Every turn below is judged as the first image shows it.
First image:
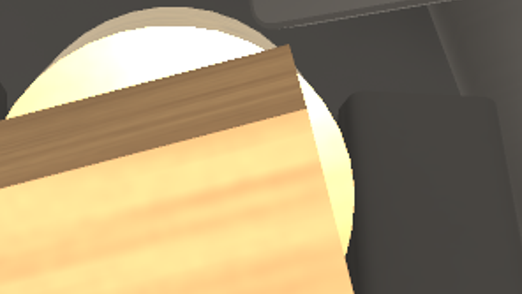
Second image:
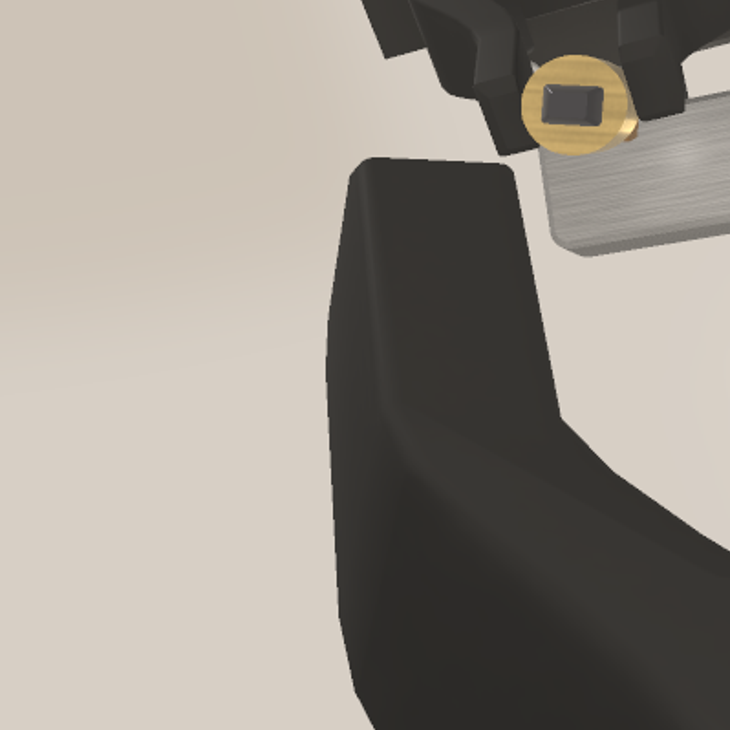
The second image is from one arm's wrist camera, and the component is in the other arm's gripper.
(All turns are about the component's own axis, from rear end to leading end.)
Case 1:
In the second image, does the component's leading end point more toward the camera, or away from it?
Toward
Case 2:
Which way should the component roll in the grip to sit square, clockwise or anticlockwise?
Clockwise
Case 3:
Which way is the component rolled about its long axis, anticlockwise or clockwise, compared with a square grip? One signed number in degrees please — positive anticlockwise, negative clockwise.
+18
